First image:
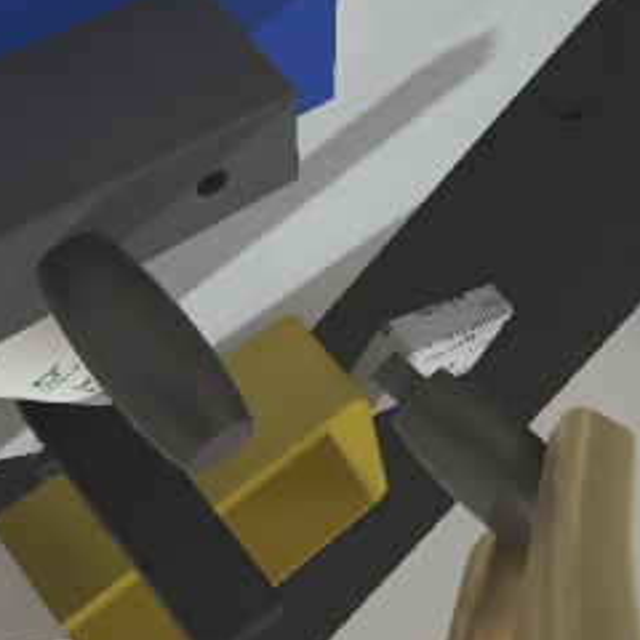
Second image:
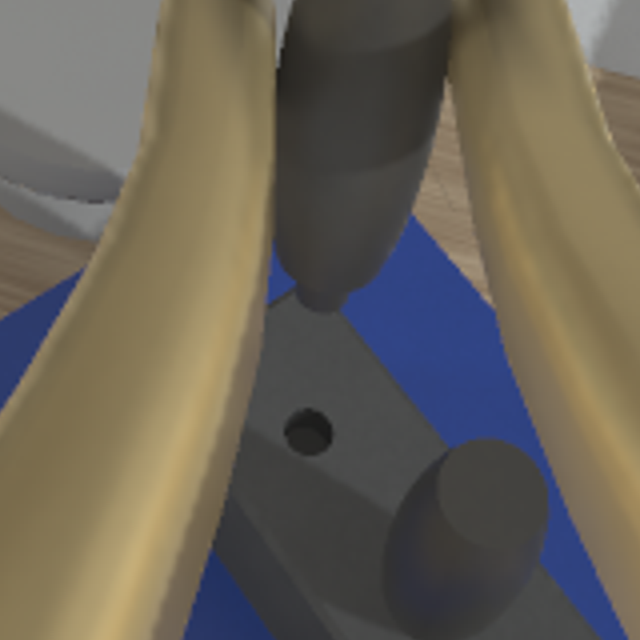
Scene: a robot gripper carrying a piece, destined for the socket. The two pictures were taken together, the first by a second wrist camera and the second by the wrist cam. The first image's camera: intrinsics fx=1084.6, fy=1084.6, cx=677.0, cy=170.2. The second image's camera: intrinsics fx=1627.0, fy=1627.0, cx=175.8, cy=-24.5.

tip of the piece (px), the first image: [382, 364]
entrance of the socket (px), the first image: [213, 183]
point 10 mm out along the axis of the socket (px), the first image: [266, 245]
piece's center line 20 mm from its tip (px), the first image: [525, 492]
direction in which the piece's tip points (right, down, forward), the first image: [-0.75, -0.66, 0.02]
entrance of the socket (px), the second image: [308, 432]
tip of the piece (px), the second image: [321, 292]
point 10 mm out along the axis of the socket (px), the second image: [320, 389]
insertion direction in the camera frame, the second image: [-0.02, 0.57, 0.82]
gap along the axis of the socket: 29.7 mm
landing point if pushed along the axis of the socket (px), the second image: [287, 438]
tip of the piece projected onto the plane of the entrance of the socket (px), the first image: [216, 171]
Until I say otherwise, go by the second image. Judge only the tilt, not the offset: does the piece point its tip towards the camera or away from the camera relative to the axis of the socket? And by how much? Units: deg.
towards, 14 degrees
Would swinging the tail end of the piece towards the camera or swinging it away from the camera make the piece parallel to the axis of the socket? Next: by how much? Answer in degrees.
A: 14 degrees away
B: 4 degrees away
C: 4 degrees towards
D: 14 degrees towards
D
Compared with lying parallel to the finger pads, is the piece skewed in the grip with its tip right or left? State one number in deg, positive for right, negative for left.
-7
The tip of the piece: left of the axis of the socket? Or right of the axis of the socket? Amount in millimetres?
left, 1.6 mm
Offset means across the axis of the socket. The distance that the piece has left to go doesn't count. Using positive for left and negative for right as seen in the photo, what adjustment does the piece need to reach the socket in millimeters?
-1.6 mm
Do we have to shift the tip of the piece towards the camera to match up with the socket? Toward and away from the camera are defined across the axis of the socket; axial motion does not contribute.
no
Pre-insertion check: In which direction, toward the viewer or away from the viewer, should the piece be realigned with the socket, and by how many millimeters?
Away from the viewer, 1.0 mm
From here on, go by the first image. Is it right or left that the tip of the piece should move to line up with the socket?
left
